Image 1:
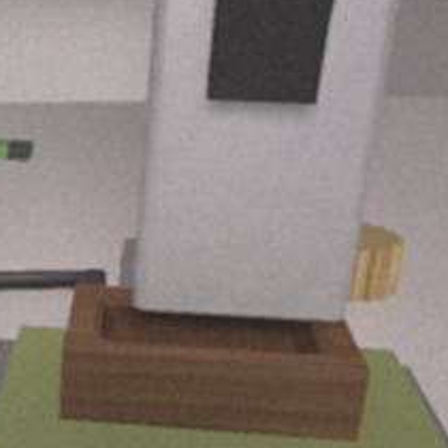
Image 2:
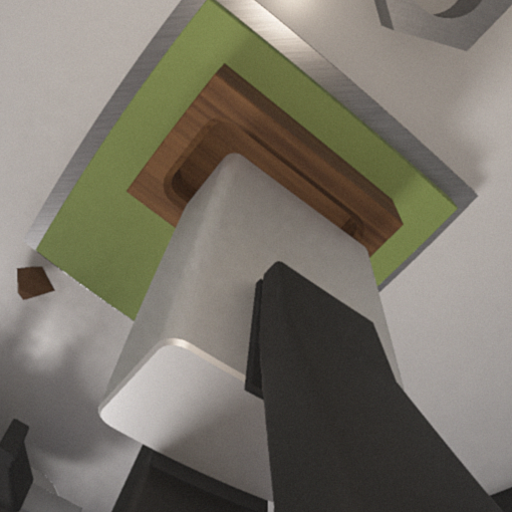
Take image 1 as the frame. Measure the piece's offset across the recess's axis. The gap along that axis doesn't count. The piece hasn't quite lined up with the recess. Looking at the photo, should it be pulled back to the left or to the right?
It should be pulled back to the left.
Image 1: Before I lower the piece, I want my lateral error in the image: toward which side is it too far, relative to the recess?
The right.
